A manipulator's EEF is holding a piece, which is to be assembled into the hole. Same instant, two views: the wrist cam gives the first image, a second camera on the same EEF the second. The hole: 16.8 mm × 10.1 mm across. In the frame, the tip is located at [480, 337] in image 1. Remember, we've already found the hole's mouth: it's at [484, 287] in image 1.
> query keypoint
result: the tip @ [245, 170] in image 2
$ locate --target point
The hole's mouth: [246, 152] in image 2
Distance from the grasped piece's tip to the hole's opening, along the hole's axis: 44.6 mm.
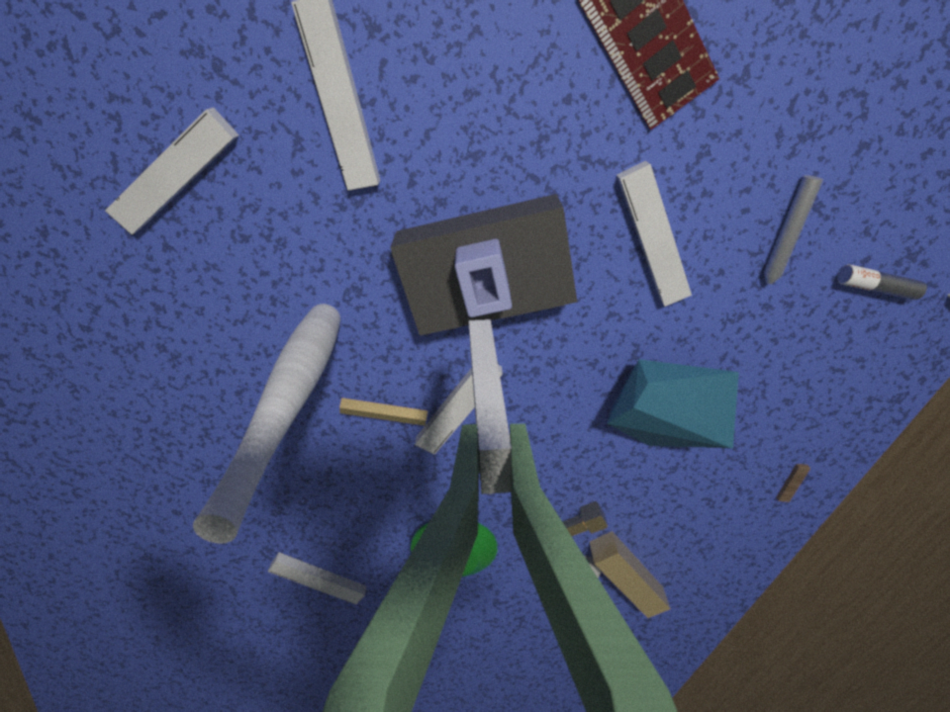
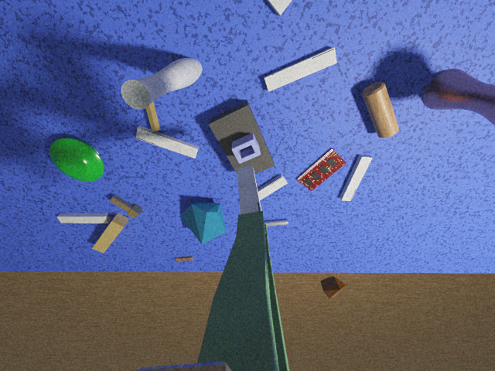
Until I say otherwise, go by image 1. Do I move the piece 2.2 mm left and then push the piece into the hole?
Not yet. That move goes the wrong way. Swing the piece's back end 2.5° left and 2.9° away from the camera, pivoting on its tip. Turn it 11.5° counterclockwise, as seen from its back end. Shift the piece 2.2 mm right. Then slide it straight in.
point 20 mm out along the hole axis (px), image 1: [484, 307]
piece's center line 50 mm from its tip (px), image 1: [489, 415]
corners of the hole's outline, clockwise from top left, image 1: [468, 272], [491, 267], [498, 301], [477, 305]
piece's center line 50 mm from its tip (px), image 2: [250, 206]
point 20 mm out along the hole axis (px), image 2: [246, 160]
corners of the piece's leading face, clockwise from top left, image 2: [237, 168], [252, 165], [254, 172], [239, 175]
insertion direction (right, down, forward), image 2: [-0.02, -0.56, 0.83]
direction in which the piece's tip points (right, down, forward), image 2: [-0.08, -0.59, 0.81]
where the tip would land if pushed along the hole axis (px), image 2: [245, 150]
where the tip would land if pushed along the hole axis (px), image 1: [479, 288]
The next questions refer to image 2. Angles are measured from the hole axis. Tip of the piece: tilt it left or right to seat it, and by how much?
Right by 3.3°
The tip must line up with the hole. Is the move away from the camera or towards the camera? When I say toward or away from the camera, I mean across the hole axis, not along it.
away
